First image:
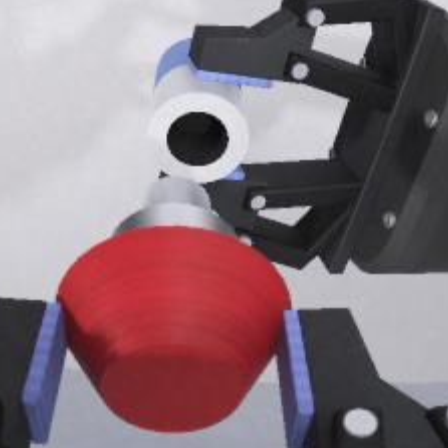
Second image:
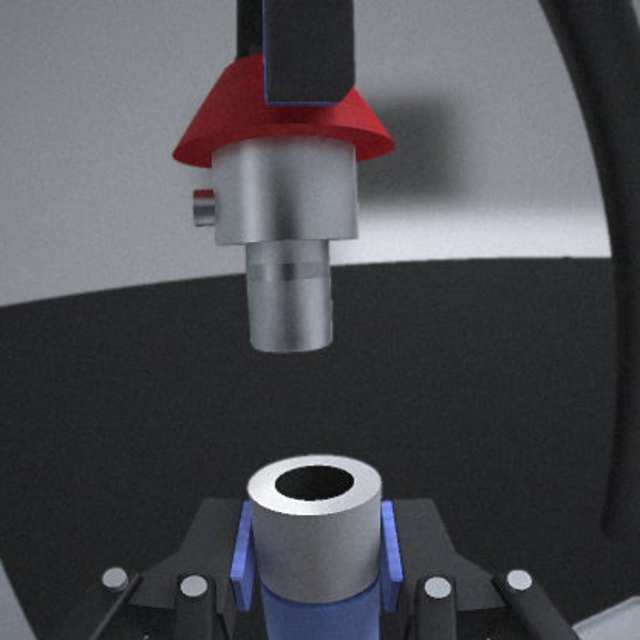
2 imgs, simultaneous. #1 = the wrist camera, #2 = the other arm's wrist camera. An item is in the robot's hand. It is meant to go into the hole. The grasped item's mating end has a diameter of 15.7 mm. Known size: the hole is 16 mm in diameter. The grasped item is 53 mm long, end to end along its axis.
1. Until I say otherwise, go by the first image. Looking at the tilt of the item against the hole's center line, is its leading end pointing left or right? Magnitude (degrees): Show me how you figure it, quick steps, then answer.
Leading end at [175, 204]
50 mm back along its center line: [172, 377]
If it were straight, that would be at [165, 377]
The difference has a component of 6.6 px right
At about 6.34 px/mm, that's 6.6 / 6.34 = 1.0 mm
Its tail end leans asin(1.0 / 50) = 1° that way, so its leading end points left
Answer: Left, 1 degree
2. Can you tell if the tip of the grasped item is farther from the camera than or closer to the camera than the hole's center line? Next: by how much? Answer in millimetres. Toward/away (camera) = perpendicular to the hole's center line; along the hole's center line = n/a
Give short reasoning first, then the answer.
The first image: leading end at [175, 204], hole at [197, 139]
The second image: leading end at [291, 343], hole at [314, 481]
Let g be the gap along the axis, d the offset away from the first image's camera, and s the offset to the right in the first image
s ≈ -4.9 mm
In the first image it looks 14.4 mm out along the axis: 0.46 g + 0.89 d + 0.03 s = 14.4
In the second image it looks 26.4 mm out along the axis: 0.89 g - 0.07 d - 0.44 s = 26.4
Solving: g = 27.4 mm, d = 2.2 mm
Answer: Farther, 2.2 mm
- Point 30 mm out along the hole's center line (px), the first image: [197, 203]
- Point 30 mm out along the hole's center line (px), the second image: [306, 332]
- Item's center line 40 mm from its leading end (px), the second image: [283, 136]
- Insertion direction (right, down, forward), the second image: [0.04, 0.97, 0.23]
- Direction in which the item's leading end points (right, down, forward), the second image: [0.04, 0.97, 0.25]
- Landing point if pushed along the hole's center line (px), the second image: [299, 472]
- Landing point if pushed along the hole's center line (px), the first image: [178, 146]
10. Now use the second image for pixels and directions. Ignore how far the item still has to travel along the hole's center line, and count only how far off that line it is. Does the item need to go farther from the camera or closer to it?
Closer to the camera, by 4.6 mm.
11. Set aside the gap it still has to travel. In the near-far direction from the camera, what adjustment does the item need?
Move it nearer the camera.
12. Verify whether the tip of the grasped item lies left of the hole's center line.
Yes
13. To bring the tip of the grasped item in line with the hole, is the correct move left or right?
Right
